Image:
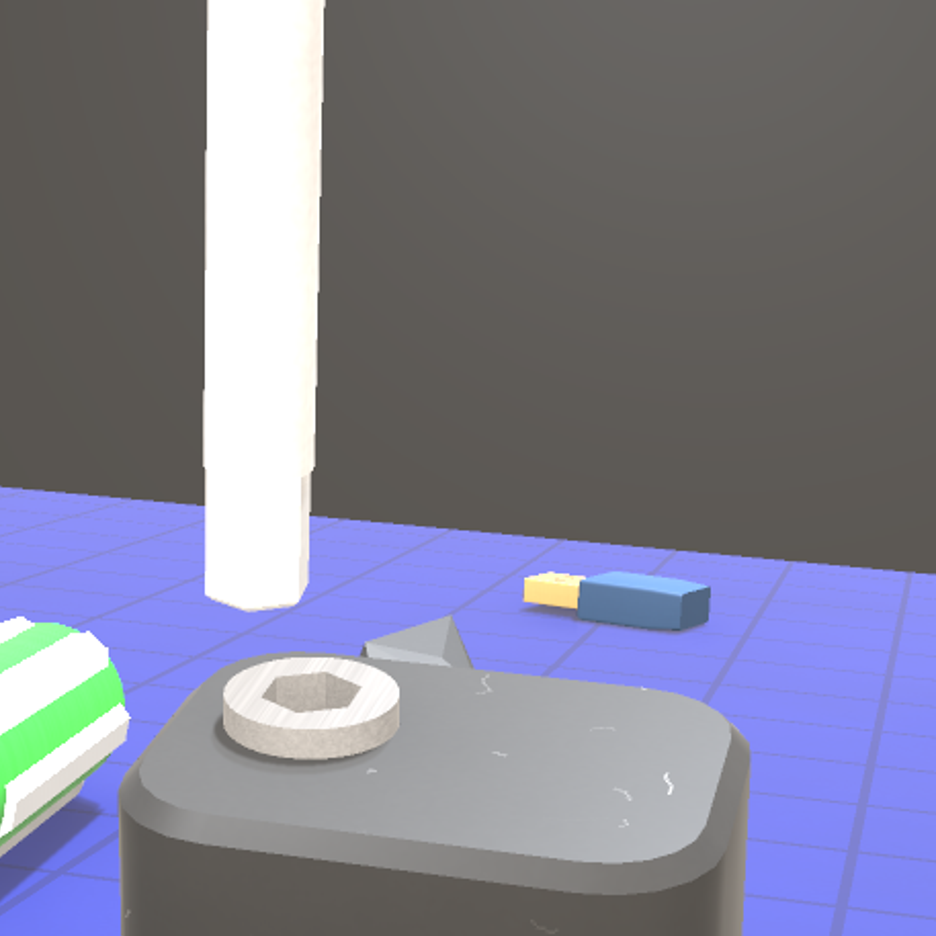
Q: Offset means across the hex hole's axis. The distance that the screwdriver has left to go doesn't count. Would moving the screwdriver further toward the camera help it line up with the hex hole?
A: No

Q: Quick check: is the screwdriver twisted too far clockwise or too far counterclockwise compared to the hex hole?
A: counterclockwise

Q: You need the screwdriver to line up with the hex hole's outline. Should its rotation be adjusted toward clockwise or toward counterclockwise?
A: It should be adjusted toward clockwise.

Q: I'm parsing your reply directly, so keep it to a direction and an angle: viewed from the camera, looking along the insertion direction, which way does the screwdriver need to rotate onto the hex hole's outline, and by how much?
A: clockwise 6°

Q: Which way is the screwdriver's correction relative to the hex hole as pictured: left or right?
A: Right
